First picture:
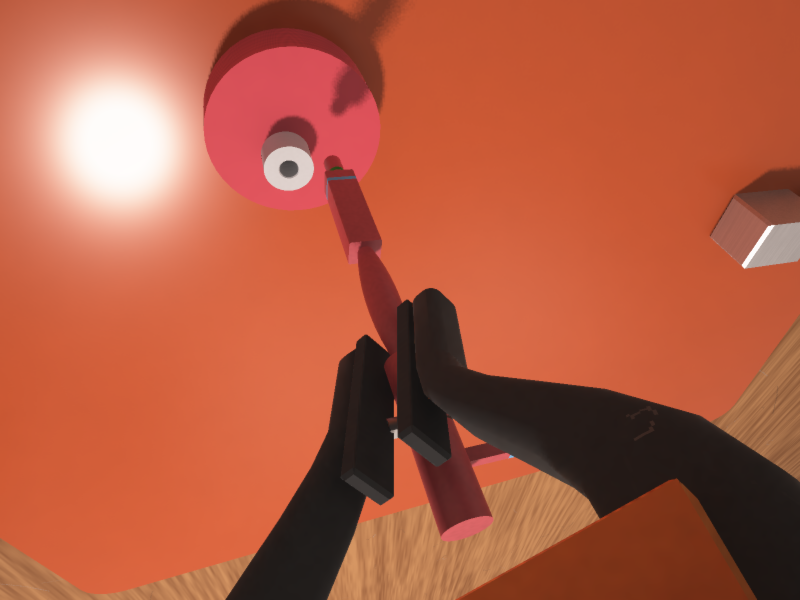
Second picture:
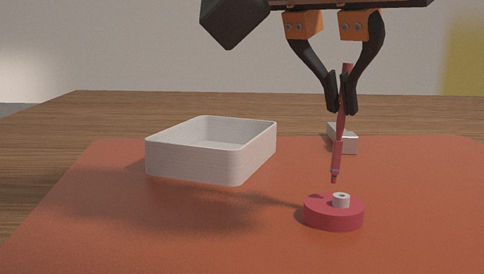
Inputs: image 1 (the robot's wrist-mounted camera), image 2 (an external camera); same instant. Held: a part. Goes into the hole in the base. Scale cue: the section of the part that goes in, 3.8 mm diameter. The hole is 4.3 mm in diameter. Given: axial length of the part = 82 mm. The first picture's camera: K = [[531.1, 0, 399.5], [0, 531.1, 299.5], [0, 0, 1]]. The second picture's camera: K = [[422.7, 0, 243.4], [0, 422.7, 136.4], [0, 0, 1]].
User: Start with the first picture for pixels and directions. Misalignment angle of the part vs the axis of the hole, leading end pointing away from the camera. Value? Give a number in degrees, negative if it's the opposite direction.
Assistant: -3

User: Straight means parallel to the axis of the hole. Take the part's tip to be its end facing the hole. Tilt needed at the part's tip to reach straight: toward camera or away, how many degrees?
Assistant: Away, 3°

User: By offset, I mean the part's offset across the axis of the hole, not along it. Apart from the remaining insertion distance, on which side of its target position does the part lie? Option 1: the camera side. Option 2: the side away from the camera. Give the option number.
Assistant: 1

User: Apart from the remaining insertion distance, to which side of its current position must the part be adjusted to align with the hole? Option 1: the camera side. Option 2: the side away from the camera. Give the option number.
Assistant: 2

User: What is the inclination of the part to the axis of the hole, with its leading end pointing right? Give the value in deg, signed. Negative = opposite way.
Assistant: -1

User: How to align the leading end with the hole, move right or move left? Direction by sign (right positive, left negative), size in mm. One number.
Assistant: -9.7
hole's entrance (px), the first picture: (289, 169)
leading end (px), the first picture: (331, 162)
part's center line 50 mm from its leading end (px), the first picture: (394, 332)
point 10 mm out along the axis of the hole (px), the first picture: (294, 192)
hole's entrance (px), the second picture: (341, 195)
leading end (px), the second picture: (333, 182)
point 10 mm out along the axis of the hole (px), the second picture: (342, 181)
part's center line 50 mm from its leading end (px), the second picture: (342, 111)
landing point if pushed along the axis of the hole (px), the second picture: (332, 190)
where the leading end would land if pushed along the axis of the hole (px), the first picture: (327, 150)
